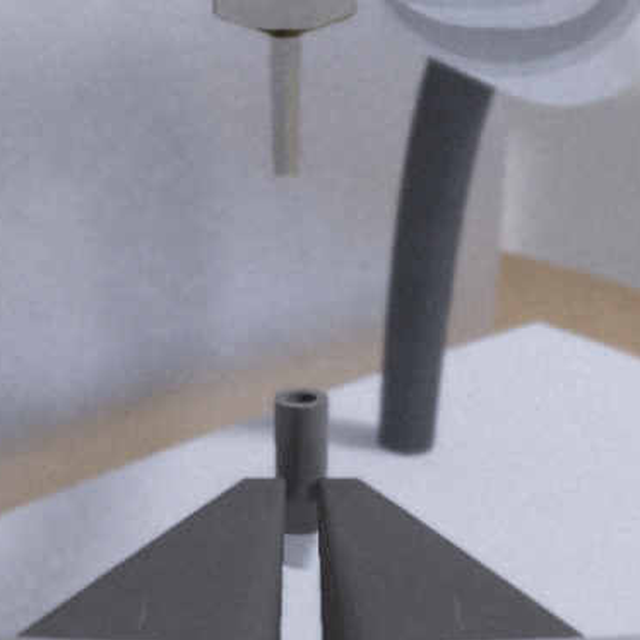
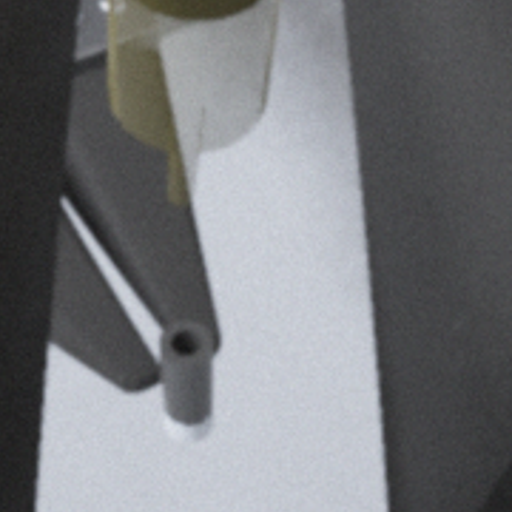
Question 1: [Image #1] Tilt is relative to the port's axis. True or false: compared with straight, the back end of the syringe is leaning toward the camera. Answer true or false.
false
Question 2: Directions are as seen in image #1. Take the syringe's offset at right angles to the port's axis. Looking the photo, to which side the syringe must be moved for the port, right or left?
Right
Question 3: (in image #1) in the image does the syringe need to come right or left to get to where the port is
right
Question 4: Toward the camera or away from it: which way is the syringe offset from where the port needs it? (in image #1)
Toward
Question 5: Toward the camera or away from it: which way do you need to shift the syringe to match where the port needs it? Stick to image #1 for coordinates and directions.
Away
